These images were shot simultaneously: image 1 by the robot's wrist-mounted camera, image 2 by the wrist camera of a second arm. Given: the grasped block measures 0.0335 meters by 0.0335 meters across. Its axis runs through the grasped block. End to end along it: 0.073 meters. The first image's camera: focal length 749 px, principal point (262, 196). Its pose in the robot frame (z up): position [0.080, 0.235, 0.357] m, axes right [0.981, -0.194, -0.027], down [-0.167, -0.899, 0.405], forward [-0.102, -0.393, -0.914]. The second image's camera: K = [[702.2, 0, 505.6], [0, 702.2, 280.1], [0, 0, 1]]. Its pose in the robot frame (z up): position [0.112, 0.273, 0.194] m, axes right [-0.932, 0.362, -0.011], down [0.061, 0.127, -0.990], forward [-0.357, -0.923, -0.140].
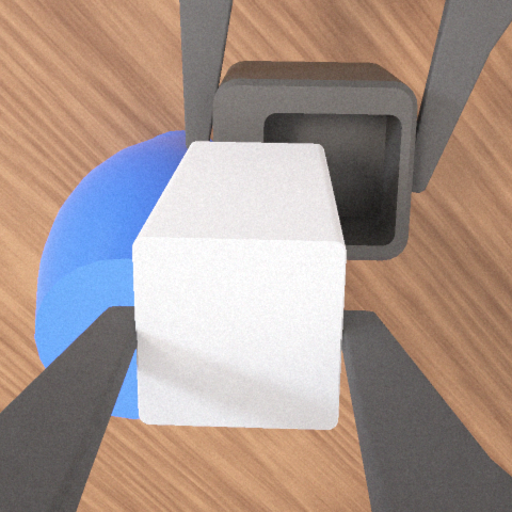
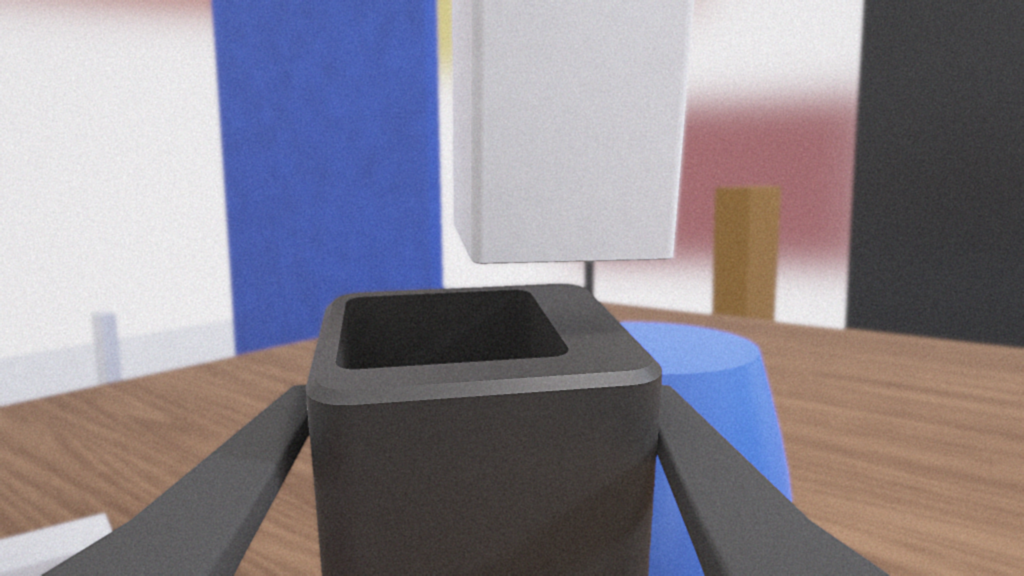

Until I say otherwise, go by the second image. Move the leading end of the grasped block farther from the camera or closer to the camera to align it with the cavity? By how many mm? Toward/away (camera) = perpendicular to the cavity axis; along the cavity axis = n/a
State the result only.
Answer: closer, 7 mm
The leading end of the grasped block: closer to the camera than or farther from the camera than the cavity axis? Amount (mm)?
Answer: farther, 7 mm
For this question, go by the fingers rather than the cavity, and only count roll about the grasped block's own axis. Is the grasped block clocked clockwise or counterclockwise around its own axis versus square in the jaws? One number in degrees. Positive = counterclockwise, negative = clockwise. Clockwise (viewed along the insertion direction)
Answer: 0.0
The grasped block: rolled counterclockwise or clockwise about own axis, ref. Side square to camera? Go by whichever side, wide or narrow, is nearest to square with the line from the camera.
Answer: counterclockwise
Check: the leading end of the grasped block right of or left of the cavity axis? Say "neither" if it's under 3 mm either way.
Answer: right
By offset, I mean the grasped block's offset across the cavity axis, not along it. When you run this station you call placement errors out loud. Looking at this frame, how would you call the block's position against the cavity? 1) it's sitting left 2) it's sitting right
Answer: 2
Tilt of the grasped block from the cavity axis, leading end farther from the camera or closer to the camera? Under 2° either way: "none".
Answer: none
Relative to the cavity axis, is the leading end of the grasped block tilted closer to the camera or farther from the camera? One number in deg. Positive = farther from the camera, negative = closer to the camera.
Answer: -0.6
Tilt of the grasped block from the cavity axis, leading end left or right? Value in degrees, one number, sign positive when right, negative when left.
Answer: -0.9
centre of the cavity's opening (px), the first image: (330, 180)
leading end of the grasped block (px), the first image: (256, 206)
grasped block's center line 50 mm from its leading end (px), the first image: (245, 283)
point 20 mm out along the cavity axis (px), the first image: (336, 201)
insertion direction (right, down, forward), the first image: [0.01, -0.27, 0.96]
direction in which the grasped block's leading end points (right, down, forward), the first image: [0.03, -0.28, 0.96]
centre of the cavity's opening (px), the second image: (446, 323)
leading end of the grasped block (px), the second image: (552, 240)
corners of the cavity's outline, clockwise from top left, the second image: (346, 297), (528, 288), (573, 355), (334, 370)
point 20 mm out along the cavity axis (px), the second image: (444, 211)
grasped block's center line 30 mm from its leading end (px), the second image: (558, 67)
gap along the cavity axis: 14 mm
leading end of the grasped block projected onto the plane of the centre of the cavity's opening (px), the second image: (551, 310)
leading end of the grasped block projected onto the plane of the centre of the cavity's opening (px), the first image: (257, 192)
